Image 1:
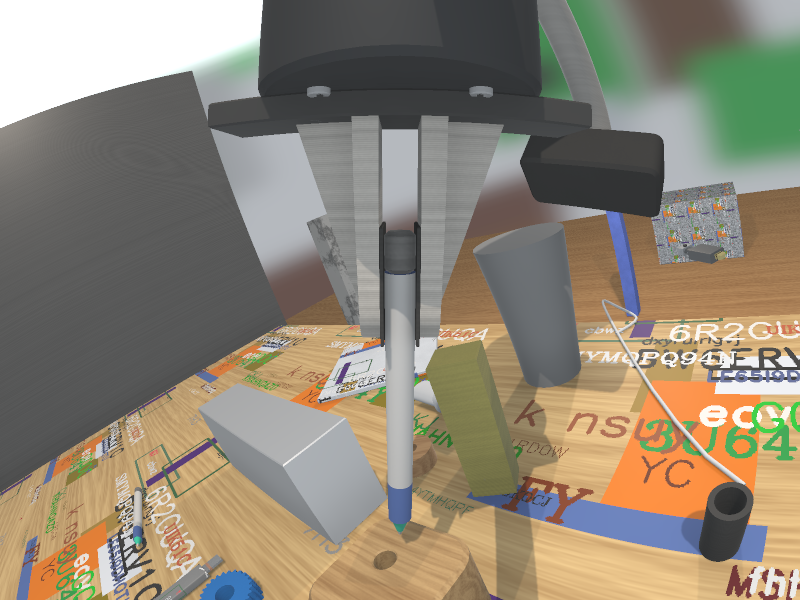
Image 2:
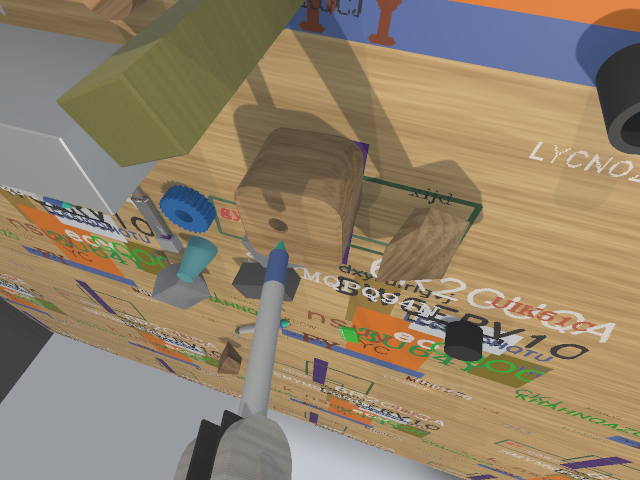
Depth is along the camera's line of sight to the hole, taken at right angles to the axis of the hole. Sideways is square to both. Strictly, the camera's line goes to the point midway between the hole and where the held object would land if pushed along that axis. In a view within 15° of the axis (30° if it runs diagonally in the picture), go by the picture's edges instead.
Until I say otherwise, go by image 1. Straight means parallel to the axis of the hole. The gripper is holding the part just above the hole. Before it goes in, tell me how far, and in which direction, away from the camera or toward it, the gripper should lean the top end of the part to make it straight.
9 degrees, away from the camera

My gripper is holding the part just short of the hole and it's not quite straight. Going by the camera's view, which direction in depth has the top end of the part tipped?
Toward the camera

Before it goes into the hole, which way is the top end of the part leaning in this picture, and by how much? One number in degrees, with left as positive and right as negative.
-18°

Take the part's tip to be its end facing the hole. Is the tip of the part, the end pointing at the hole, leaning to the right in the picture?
No

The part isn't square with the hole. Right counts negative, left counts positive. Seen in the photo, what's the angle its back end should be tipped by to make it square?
18°

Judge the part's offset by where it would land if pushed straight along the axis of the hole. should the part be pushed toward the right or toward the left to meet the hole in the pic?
toward the left

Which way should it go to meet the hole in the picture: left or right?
Left
